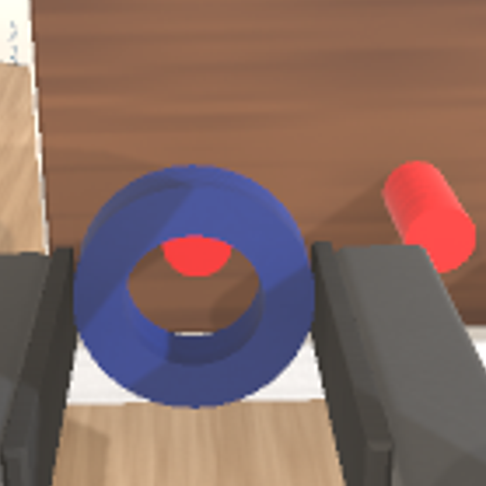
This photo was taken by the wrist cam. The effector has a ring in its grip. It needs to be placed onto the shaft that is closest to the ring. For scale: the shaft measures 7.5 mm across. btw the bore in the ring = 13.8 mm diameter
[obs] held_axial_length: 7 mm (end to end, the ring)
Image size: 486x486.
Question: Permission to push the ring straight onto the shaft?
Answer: Yes. It's lined up and straight, so slide it straight on.

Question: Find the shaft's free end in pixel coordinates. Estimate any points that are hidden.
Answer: (197, 245)

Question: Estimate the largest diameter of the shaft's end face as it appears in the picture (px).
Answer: 69

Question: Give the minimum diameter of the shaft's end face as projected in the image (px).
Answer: 64

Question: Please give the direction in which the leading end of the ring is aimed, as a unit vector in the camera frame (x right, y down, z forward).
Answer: [-0.01, -0.45, 0.89]

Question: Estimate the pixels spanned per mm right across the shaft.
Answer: 9.2

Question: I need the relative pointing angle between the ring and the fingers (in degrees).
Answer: 0

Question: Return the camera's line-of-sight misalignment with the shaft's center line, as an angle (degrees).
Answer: 21

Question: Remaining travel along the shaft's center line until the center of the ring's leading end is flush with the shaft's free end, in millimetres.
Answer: 8.7 mm

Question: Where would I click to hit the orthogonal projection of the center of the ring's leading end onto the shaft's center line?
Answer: (198, 275)

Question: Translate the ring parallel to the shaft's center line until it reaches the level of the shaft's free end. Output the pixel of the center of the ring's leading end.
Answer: (192, 244)

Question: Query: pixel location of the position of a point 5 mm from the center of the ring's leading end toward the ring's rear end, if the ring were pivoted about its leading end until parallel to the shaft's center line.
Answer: (193, 294)
